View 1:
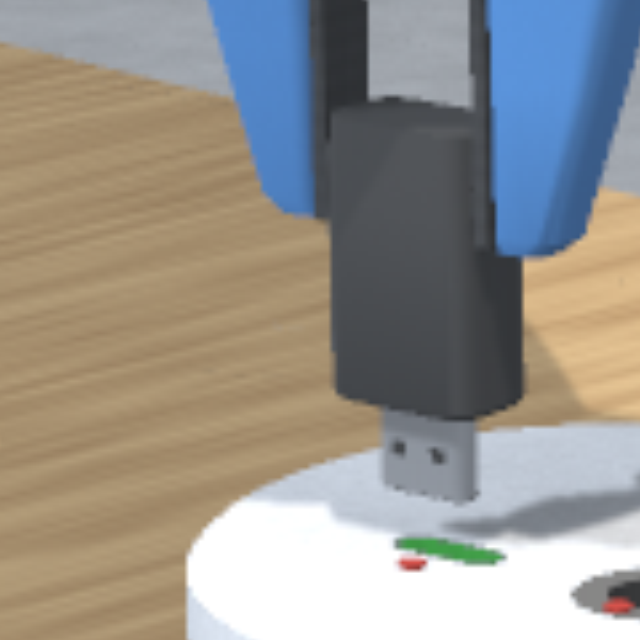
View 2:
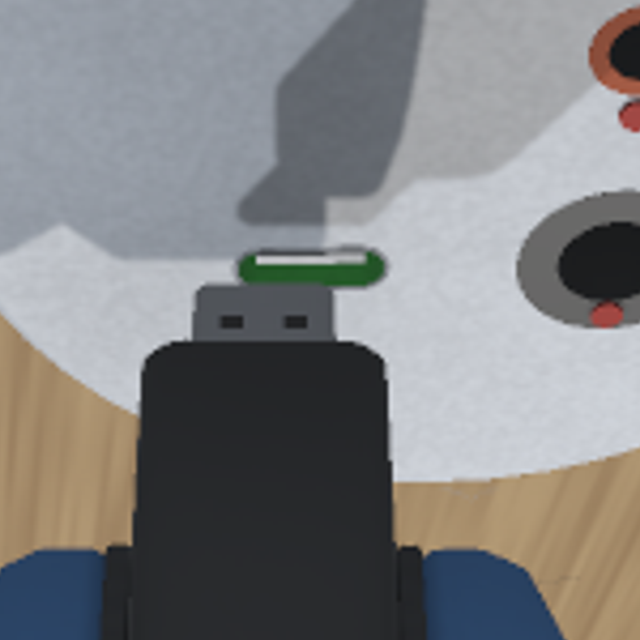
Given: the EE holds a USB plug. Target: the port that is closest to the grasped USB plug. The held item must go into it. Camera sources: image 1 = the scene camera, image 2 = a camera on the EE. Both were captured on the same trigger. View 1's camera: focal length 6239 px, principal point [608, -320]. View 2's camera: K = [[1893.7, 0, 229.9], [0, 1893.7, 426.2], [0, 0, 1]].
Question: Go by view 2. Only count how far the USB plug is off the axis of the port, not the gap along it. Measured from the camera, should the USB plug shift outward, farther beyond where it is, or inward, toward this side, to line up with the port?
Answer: Outward

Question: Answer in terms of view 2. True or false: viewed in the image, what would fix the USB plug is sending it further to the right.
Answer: True

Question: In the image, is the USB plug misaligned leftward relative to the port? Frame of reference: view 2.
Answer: Yes

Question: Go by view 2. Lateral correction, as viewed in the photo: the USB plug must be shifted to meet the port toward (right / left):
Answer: Right
